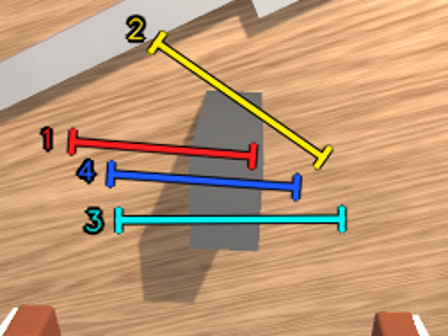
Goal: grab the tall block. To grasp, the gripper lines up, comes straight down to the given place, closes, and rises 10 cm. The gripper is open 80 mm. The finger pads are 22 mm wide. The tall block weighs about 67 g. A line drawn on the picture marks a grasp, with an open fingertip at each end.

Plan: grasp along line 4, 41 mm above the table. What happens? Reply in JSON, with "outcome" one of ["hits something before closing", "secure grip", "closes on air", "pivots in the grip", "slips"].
{"outcome": "secure grip"}
